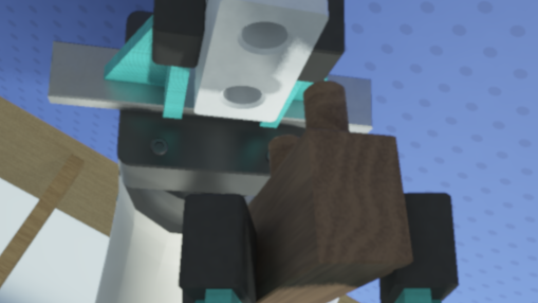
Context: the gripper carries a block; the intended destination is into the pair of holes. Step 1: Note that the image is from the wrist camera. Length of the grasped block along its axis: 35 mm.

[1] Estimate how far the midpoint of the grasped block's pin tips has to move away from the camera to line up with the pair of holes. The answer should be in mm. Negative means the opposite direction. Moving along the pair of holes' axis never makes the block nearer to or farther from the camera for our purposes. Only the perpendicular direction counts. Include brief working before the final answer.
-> Leading end at [303, 117], pair of holes at [252, 70]
Gap along the axis ≈ 10.5 mm
Pushed straight in, it lands at [301, 72]
Its miss has a component of 2.0 px farther from the camera
Scale that way ≈ 2.67 px/mm
Offset = 2.0 / 2.67 = 0.7 mm
So: -0.7
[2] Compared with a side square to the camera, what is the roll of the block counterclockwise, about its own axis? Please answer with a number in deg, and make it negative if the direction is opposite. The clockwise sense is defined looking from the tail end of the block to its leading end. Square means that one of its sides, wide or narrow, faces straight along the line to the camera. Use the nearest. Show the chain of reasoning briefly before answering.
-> Across its leading end, its midline runs from [285, 116] to [320, 119]
Square to the camera, that would run from [284, 119] to [322, 116]
So it's rolled about 22° clockwise
So: -22
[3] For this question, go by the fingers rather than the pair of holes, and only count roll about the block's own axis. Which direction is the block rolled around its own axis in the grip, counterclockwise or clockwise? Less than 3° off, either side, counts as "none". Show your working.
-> Across its leading end, its midline runs from [285, 116] to [320, 119]
Square in the fingers, that would run from [284, 119] to [322, 116]
So it's rolled about 21° clockwise
So: Clockwise
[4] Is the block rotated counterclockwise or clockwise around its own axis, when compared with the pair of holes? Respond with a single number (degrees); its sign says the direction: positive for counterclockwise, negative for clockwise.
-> -3
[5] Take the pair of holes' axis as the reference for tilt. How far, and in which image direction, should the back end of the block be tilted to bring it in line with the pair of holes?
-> 2° to the left
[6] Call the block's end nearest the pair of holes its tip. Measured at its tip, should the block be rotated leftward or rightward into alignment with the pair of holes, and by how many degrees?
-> Rightward, 2°
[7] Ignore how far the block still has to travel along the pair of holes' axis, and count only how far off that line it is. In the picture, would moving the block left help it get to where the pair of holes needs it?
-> Yes
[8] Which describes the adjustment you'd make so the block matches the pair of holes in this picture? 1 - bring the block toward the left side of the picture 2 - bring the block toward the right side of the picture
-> 1
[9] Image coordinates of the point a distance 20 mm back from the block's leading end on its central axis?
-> [311, 212]
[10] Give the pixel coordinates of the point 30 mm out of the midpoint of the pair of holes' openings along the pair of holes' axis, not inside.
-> [253, 209]
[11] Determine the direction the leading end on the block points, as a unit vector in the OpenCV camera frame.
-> [-0.07, -0.95, 0.31]
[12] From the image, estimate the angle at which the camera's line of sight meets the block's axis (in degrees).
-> 63
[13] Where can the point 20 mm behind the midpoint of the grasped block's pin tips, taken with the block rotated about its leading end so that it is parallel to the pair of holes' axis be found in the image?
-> [306, 212]
